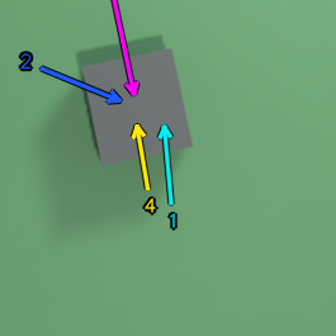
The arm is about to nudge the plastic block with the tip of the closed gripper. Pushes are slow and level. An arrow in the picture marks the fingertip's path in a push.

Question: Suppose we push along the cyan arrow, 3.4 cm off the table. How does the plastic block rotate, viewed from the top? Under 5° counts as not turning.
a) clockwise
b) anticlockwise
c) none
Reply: b
